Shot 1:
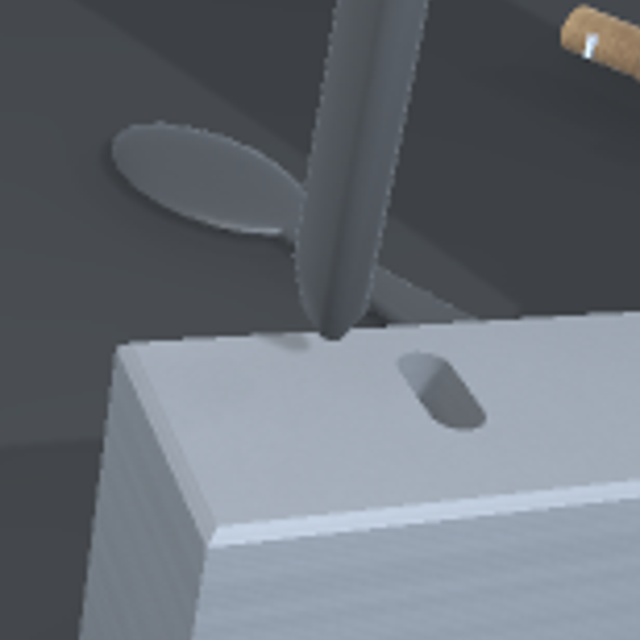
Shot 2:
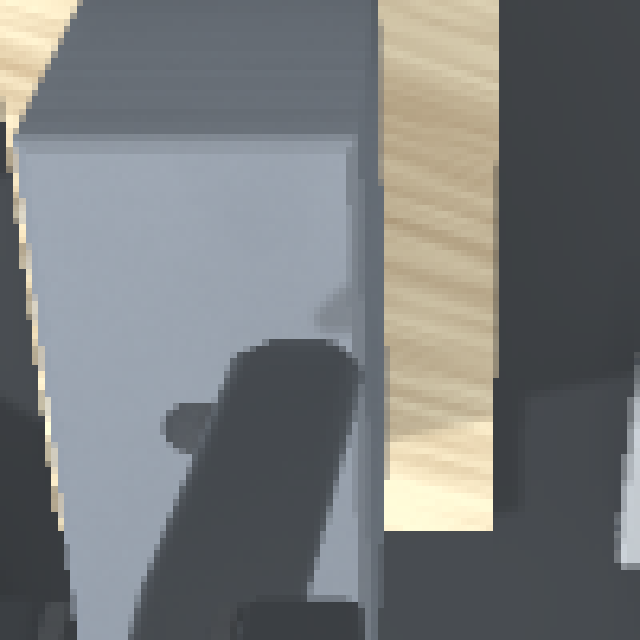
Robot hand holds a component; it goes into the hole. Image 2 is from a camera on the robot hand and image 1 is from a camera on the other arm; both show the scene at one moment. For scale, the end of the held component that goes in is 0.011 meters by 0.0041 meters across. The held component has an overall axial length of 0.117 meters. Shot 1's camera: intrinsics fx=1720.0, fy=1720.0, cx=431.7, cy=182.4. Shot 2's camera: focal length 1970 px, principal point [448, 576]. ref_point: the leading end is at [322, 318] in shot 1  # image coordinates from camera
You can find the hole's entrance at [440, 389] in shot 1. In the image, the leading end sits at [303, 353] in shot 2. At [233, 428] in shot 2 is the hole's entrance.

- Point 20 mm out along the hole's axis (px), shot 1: [486, 187]
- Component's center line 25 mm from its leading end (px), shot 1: [369, 66]
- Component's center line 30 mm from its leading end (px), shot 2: [241, 540]
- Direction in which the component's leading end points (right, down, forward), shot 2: [0.08, -0.53, 0.85]
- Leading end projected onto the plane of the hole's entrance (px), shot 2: [306, 331]
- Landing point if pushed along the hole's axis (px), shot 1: [316, 355]
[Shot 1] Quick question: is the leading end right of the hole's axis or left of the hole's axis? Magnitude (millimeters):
Left, 11.4 mm
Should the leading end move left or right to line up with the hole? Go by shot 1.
Right
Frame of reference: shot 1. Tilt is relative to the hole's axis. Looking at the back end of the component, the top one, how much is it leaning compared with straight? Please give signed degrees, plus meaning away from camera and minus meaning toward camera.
-5°
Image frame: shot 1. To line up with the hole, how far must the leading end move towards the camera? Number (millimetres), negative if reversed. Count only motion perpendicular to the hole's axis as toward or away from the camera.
1.5
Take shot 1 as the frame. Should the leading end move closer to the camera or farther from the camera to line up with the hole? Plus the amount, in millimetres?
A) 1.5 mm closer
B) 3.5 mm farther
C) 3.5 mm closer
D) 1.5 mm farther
A
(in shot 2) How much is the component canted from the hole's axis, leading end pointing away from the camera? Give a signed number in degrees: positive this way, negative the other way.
1
